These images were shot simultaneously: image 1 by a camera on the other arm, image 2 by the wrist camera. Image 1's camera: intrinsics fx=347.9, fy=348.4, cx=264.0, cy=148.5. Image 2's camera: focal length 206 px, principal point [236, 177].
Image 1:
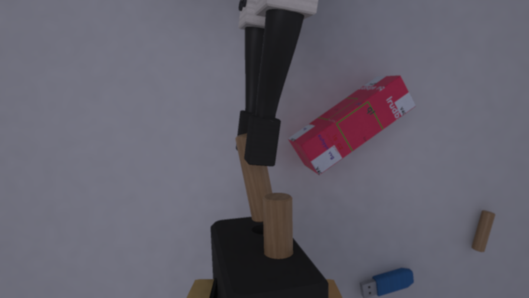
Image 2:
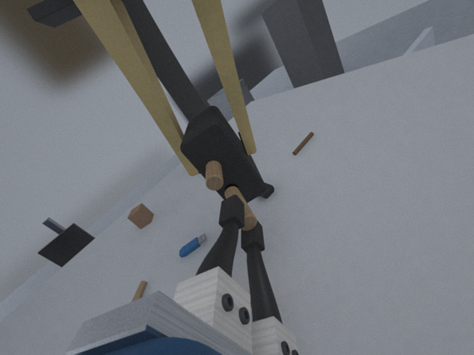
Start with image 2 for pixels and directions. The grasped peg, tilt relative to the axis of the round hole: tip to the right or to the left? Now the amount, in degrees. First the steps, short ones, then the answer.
Tip at [231, 192]
30 mm back along its center line: [246, 219]
If it were straight, that would be at [237, 222]
The difference has a component of 9.3 px to the right
At about 1.87 px/mm, that's 9.3 / 1.87 = 5.0 mm
Its back end leans asin(5.0 / 30) = 10° that way, so its tip points to the left
So: Left, 10°
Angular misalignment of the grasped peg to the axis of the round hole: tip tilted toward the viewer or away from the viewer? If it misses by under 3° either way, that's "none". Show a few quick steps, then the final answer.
Tip at [231, 192]
30 mm back along its center line: [246, 219]
If it were straight, that would be at [237, 222]
The difference has a component of 1.3 px toward the viewer
At about 1.44 px/mm, that's 1.3 / 1.44 = 0.9 mm
Its back end leans asin(0.9 / 30) = 2° that way, so its tip points away from the viewer
So: none
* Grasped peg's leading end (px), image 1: [264, 217]
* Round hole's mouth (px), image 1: [264, 229]
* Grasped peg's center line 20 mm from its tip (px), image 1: [254, 169]
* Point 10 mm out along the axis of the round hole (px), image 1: [263, 205]
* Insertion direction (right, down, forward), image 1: [0.02, 0.99, 0.16]
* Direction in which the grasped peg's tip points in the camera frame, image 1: [0.19, 0.97, 0.16]
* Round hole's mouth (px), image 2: [231, 189]
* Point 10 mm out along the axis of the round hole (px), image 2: [233, 198]
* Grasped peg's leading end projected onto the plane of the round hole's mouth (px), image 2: [230, 188]
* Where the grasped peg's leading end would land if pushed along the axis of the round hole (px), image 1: [264, 230]
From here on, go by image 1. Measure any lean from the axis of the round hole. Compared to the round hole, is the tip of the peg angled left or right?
Right.
